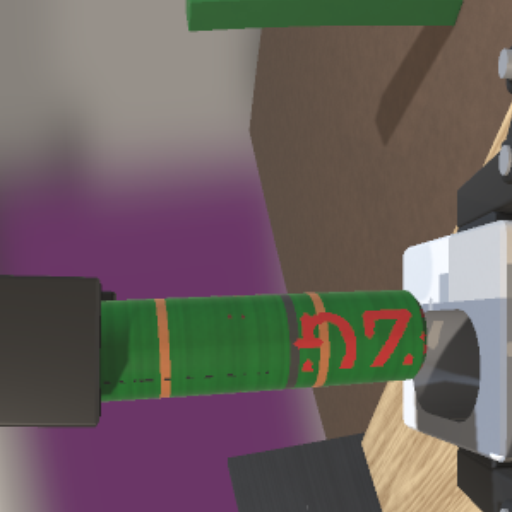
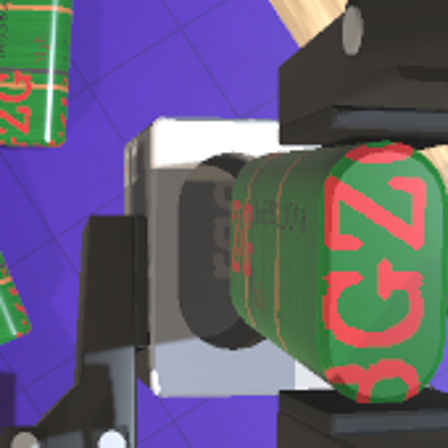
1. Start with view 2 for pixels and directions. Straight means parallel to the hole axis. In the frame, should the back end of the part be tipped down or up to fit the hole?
up
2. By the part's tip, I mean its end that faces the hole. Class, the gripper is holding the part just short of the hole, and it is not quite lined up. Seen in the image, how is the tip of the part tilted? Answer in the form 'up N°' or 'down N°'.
up 4°
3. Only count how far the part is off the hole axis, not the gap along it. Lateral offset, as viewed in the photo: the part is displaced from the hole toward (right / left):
Right
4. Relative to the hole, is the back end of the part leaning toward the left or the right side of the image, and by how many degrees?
Toward the left side, 3 degrees
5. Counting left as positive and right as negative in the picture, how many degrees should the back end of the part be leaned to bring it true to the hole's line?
-3°
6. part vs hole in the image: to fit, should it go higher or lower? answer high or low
low
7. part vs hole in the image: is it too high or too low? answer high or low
high
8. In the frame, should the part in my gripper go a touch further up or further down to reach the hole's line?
down
